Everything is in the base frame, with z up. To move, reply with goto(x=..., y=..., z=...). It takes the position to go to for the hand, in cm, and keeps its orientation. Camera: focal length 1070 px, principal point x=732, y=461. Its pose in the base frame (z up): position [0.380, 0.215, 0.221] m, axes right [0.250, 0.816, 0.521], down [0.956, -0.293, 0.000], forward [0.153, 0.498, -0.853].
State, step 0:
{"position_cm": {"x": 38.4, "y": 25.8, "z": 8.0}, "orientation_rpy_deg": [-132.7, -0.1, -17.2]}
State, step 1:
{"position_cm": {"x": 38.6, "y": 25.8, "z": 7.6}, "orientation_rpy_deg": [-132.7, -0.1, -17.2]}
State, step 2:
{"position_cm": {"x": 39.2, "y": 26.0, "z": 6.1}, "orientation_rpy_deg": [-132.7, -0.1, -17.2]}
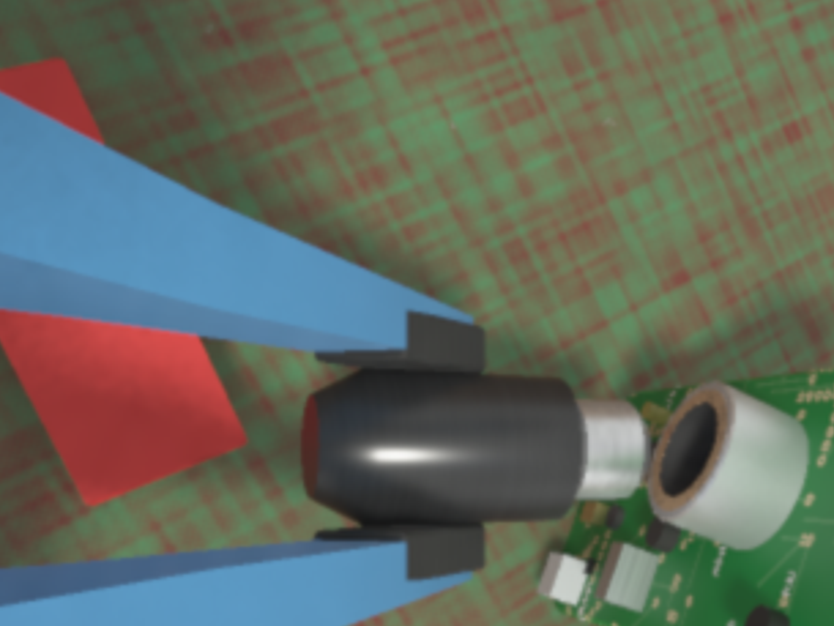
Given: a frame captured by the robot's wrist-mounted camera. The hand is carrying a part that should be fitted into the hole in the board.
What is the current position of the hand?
{"x": 39.2, "y": 26.0, "z": 6.1}

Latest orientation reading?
[-132.7, -0.1, -17.2]

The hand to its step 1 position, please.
goto(x=38.6, y=25.8, z=7.6)
